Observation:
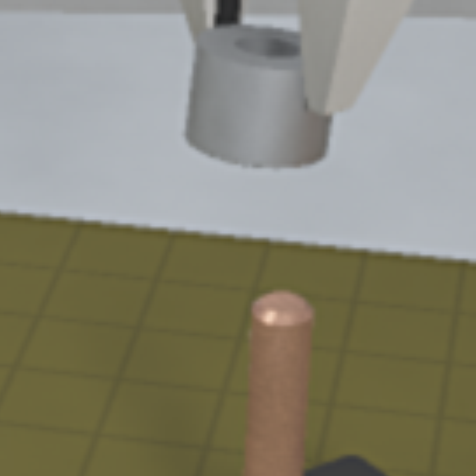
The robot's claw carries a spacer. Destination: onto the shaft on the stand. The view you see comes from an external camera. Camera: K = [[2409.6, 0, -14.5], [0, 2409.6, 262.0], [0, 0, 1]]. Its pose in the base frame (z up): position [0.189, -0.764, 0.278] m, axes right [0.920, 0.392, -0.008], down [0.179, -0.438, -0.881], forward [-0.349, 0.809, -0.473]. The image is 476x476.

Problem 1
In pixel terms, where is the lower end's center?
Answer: (255, 143)

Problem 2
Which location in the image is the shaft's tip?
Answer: (283, 302)

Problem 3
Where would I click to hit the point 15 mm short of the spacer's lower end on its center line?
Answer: (266, 61)

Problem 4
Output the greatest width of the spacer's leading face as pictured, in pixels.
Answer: 144 px

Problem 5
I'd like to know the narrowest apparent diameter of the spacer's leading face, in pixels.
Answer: 46 px

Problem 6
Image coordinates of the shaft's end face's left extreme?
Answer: (261, 301)

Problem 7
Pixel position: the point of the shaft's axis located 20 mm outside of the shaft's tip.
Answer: (288, 204)

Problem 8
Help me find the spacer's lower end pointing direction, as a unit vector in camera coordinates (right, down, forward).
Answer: [-0.09, 0.92, 0.38]

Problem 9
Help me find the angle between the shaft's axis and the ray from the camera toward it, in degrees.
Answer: 61 degrees

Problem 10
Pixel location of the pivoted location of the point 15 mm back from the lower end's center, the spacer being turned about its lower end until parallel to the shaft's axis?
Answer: (259, 64)

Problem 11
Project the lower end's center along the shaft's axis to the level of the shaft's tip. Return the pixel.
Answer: (246, 317)

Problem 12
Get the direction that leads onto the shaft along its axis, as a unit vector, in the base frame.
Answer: [0.00, 0.00, -1.00]

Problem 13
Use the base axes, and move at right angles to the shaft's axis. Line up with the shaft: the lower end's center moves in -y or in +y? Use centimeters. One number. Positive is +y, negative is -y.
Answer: 0.8

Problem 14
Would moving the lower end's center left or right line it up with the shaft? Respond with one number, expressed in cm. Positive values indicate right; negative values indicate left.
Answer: 0.6

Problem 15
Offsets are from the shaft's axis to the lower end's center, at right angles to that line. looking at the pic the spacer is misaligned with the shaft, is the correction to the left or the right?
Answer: to the right

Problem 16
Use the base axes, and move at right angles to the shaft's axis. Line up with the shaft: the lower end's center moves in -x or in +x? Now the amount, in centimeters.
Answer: +x, 0.4 cm

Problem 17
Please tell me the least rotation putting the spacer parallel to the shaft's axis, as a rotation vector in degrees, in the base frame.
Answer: [7, -3, 0]

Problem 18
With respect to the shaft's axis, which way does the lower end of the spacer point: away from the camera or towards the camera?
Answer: Towards

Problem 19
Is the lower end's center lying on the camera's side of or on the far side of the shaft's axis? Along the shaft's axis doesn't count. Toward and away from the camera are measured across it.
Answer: Camera's side

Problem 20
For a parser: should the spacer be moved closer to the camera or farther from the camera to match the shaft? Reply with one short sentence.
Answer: It should be moved farther from the camera.
